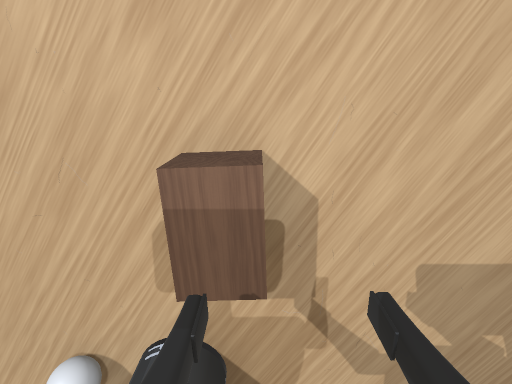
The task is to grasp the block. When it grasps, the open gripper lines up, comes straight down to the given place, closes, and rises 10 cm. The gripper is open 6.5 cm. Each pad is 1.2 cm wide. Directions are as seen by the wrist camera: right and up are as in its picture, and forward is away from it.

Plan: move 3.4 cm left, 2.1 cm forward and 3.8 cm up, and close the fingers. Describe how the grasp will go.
It's held firmly, and lifts cleanly.

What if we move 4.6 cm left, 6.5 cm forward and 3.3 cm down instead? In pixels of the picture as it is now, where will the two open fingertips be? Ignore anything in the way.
(154, 314) and (254, 313)

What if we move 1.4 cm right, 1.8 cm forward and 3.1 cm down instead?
(243, 355) and (381, 353)

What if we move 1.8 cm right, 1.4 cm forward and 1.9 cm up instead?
(251, 251) and (394, 248)

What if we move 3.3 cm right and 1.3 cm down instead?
(289, 336) and (450, 334)

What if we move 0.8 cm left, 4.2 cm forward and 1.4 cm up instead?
(206, 249) and (322, 247)

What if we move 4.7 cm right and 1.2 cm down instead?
(321, 335) and (483, 333)
